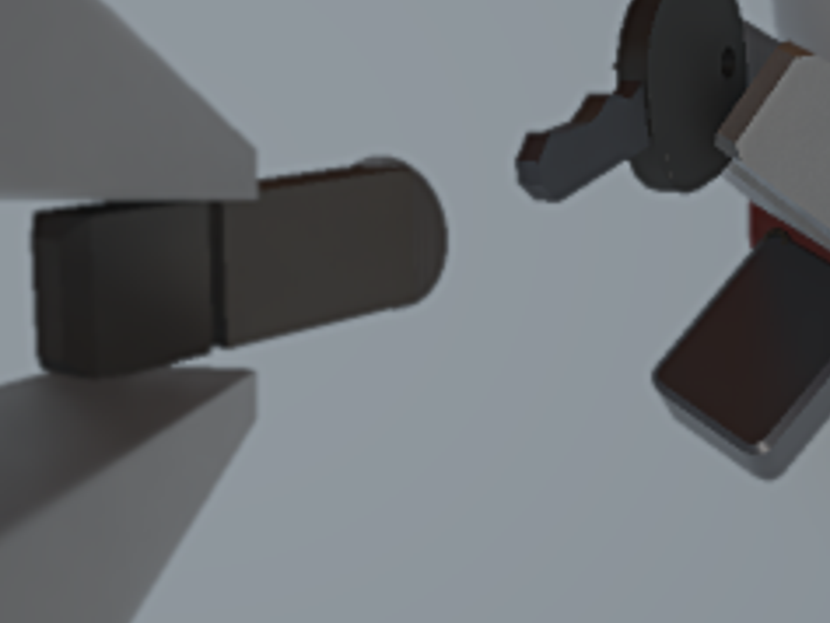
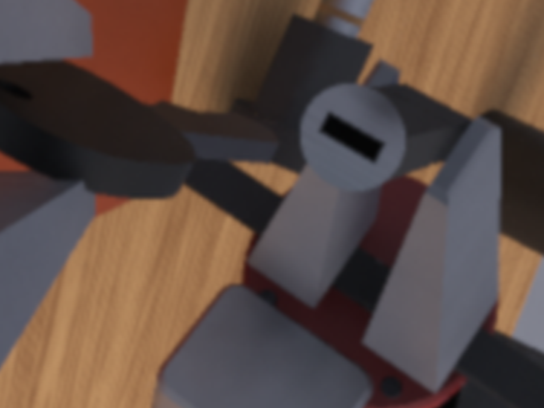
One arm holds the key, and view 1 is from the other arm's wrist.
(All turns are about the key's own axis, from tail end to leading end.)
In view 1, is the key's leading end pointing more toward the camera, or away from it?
toward

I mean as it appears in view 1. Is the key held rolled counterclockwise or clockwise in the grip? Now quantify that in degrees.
counterclockwise, 27 degrees
